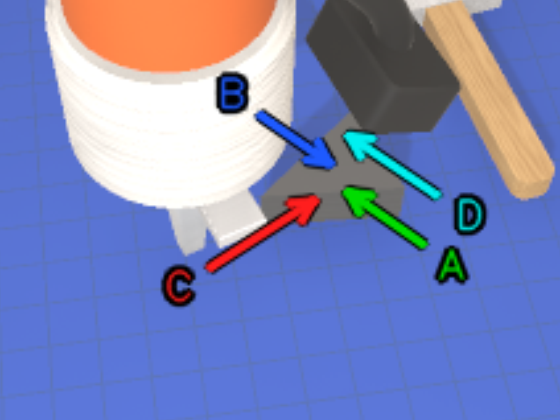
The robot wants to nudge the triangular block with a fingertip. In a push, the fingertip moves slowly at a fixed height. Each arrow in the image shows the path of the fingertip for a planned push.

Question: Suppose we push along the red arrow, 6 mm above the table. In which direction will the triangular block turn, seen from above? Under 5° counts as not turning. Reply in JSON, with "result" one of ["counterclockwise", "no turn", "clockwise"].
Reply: {"result": "clockwise"}
